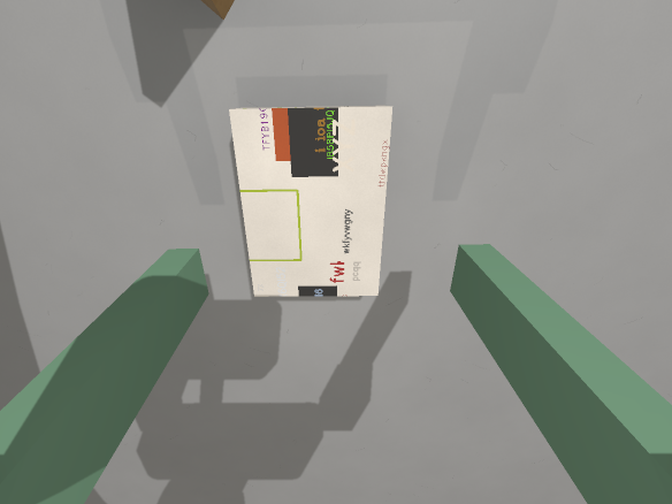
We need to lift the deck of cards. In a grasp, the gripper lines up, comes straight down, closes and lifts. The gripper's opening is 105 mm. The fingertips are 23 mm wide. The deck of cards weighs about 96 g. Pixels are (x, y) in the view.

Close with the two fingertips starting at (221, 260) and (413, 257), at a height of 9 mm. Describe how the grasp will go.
It's held firmly, and lifts cleanly.
